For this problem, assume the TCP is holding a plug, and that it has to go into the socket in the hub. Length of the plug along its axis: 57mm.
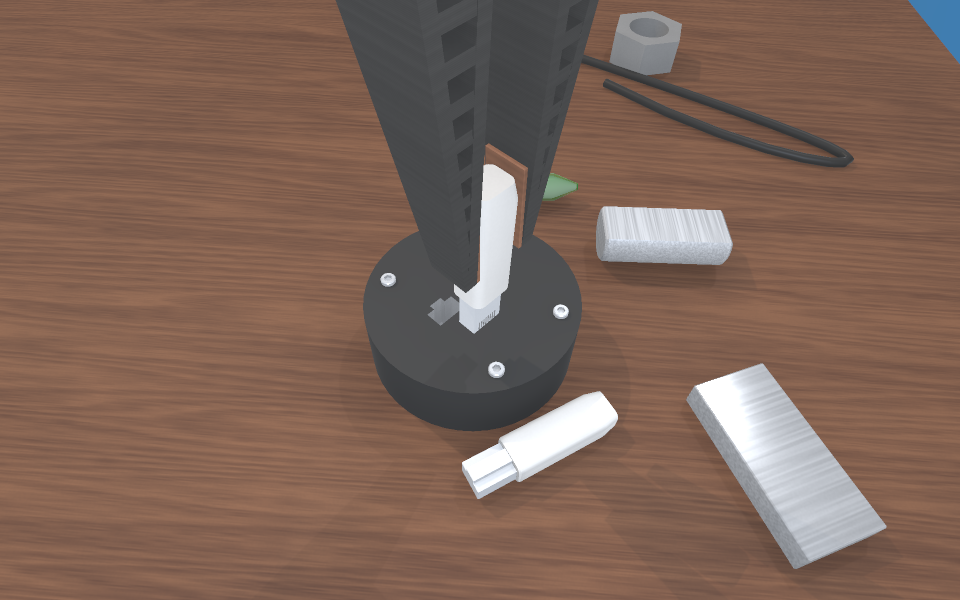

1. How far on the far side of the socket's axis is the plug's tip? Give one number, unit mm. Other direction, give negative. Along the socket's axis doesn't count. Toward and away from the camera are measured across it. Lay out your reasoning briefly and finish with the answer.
Tip at [479, 317], socket at [445, 310]
Gap along the axis ≈ 17.1 mm
Pushed straight in, it lands at [478, 346]
Its miss has a component of 36.5 px nearer to the camera
Scale that way ≈ 2.32 px/mm
Offset = 36.5 / 2.32 = 15.7 mm
Final answer: -15.7
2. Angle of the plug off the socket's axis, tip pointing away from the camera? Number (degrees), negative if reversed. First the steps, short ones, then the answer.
If it were straight, the plug would be seen about 36° from end-on
It's seen about 36° from end-on
Its top leans 36 - 36 = 0°
Final answer: 0
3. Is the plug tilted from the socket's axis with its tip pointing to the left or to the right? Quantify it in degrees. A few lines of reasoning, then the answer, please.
Tip at [479, 317]
50 mm back along its center line: [486, 202]
If it were straight, that would be at [483, 202]
The difference has a component of 2.9 px to the right
At about 3.93 px/mm, that's 2.9 / 3.93 = 0.7 mm
Its top leans asin(0.7 / 50) = 1° that way, so its tip points to the left
Final answer: left, 1 degree
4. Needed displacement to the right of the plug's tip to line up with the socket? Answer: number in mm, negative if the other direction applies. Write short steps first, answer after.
Tip at [479, 317], socket at [445, 310]
Gap along the axis ≈ 17.1 mm
Pushed straight in, it lands at [478, 346]
Its miss has a component of 32.0 px to the right
Scale that way ≈ 2.83 px/mm
Offset = 32.0 / 2.83 = 11.3 mm
Final answer: -11.3
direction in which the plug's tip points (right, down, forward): [-0.04, 0.62, 0.79]
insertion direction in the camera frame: [-0.02, 0.62, 0.79]
